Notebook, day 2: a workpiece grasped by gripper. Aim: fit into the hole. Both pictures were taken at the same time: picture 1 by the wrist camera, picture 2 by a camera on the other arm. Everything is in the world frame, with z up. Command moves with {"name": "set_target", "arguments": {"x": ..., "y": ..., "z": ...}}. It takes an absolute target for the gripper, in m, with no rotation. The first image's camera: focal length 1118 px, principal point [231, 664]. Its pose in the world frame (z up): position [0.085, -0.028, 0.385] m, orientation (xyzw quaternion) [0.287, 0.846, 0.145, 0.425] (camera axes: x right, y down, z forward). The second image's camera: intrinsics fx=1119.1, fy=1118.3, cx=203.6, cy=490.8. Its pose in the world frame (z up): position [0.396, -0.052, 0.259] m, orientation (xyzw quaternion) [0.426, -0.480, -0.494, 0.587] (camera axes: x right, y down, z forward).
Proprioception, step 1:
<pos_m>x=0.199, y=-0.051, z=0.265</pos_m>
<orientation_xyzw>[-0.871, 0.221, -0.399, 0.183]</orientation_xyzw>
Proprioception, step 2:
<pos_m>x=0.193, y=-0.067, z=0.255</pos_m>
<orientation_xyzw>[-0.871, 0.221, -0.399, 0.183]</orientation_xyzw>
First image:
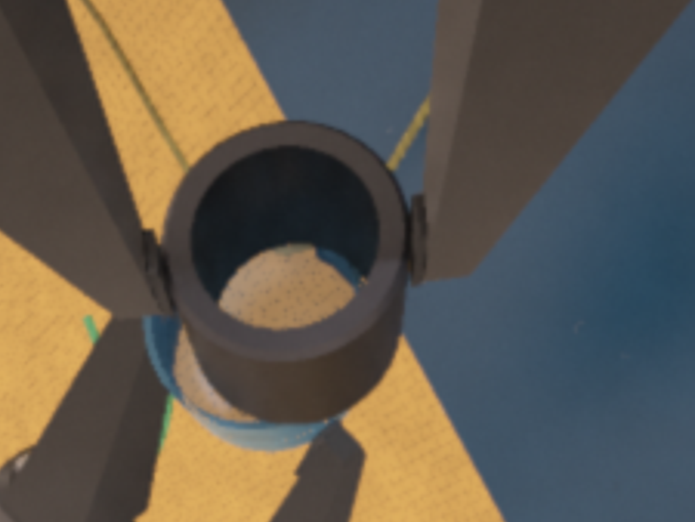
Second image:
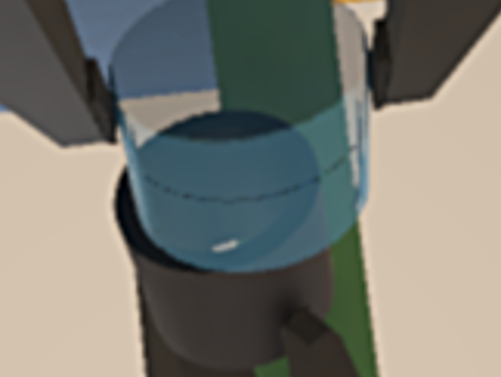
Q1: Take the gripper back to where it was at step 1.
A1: {"name": "set_target", "arguments": {"x": 0.199, "y": -0.051, "z": 0.265}}

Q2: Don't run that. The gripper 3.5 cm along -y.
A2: {"name": "set_target", "arguments": {"x": 0.193, "y": -0.102, "z": 0.255}}

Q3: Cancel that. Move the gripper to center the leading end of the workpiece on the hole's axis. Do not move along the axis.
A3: {"name": "set_target", "arguments": {"x": 0.196, "y": -0.073, "z": 0.258}}

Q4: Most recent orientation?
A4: [-0.871, 0.221, -0.399, 0.183]
